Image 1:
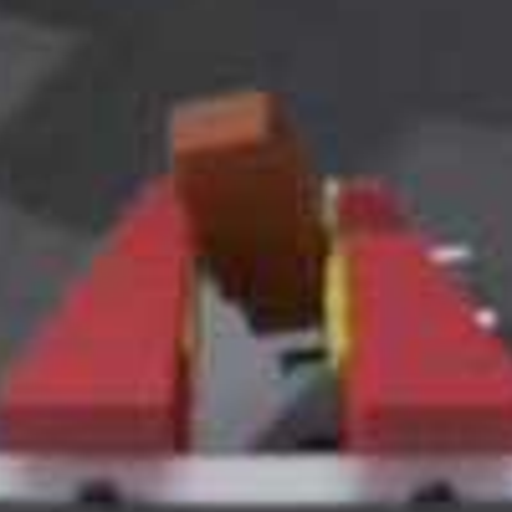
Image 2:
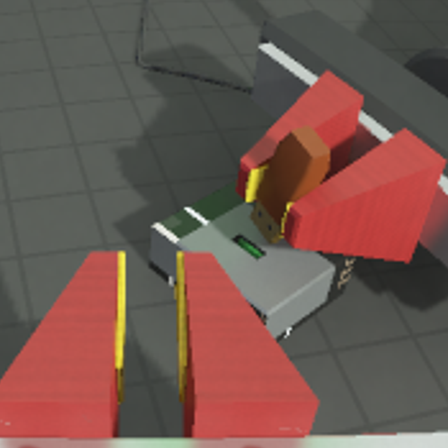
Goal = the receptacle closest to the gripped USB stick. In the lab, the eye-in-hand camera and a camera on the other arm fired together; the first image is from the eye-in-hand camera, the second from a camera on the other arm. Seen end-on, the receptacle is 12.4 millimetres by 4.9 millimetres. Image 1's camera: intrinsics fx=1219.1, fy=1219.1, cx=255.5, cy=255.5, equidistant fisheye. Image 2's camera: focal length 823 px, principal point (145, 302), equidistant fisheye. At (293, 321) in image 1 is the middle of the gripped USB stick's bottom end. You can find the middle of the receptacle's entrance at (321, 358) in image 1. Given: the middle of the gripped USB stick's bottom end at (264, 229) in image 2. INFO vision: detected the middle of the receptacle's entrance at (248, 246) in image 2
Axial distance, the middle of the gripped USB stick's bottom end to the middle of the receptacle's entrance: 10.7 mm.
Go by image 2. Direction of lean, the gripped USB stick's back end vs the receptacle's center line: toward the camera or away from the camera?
toward

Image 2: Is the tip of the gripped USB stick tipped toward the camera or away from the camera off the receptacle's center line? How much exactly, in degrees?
away, 8°

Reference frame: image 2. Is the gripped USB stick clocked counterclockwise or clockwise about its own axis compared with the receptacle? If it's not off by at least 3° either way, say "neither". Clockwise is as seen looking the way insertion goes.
clockwise

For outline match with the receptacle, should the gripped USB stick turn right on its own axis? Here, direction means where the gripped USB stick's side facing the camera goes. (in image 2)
yes

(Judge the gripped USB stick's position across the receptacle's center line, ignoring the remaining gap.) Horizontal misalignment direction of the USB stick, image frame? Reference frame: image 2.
right

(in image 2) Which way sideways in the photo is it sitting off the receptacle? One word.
right

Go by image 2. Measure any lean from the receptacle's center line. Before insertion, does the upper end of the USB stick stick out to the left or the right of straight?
right
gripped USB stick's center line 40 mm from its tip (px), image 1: (221, 131)
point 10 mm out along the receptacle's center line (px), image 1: (324, 318)
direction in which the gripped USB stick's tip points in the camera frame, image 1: [0.23, 0.59, 0.77]
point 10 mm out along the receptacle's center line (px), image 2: (253, 224)
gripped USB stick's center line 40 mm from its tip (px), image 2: (309, 145)
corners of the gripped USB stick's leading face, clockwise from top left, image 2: (248, 217), (259, 213), (280, 241), (269, 245)
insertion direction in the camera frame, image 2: [-0.06, 0.68, 0.73]
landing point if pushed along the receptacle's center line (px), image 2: (259, 253)
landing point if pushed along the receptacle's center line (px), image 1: (291, 365)

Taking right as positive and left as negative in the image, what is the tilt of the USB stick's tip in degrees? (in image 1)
13°
